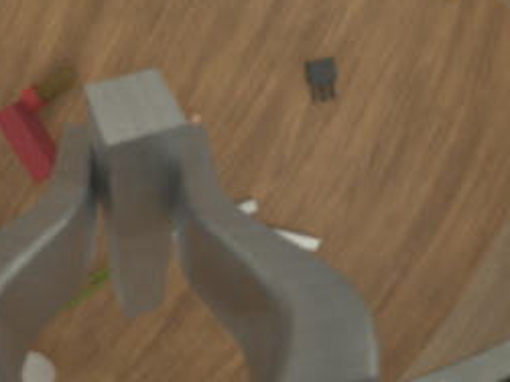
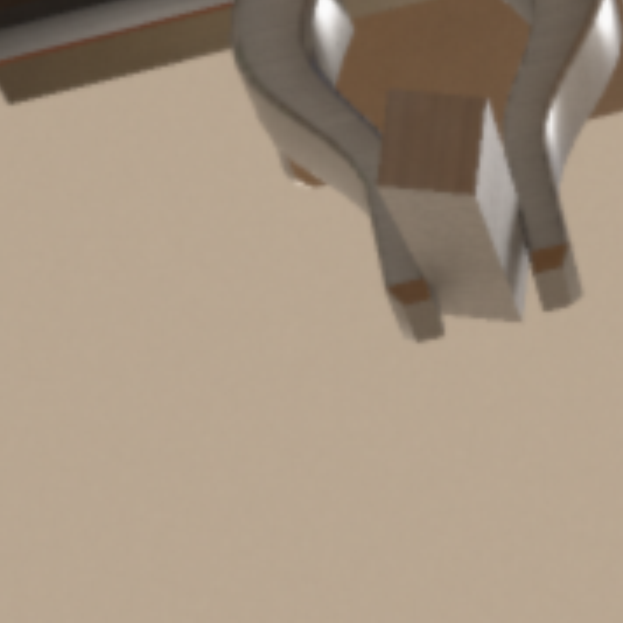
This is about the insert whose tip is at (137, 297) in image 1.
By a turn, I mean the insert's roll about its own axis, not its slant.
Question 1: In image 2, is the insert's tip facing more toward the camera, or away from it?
Toward

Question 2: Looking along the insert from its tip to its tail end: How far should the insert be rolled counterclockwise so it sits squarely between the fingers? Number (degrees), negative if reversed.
20
